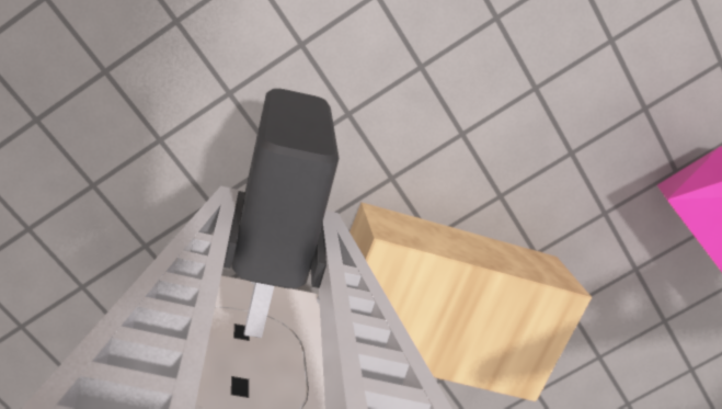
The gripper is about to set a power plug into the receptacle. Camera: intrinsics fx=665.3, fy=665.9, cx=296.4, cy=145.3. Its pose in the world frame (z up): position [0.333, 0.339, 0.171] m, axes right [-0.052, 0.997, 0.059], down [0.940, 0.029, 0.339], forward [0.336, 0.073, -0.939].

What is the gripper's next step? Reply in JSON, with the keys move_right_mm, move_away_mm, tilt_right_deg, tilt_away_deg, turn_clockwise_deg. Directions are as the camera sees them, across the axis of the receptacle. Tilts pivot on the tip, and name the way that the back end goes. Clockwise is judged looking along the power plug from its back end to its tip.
{"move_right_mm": -0.1, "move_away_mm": 0.0, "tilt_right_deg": 2, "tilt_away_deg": 1, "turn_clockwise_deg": -3}
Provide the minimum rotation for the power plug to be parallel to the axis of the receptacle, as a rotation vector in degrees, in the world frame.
[0, -1, -2]
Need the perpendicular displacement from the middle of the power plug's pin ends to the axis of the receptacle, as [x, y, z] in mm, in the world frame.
[0.0, -0.1, 0.0]
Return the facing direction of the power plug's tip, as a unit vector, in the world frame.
[0.99, -0.17, -0.01]
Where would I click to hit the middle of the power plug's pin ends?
(256, 303)
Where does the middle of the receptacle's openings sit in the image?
(241, 357)
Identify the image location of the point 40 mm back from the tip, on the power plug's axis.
(290, 156)
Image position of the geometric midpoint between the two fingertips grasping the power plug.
(277, 210)
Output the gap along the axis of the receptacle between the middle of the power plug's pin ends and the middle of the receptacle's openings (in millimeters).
16.7 mm
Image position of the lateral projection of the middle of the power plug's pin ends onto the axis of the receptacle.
(255, 303)
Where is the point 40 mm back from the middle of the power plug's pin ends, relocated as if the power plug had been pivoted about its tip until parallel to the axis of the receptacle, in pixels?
(295, 157)
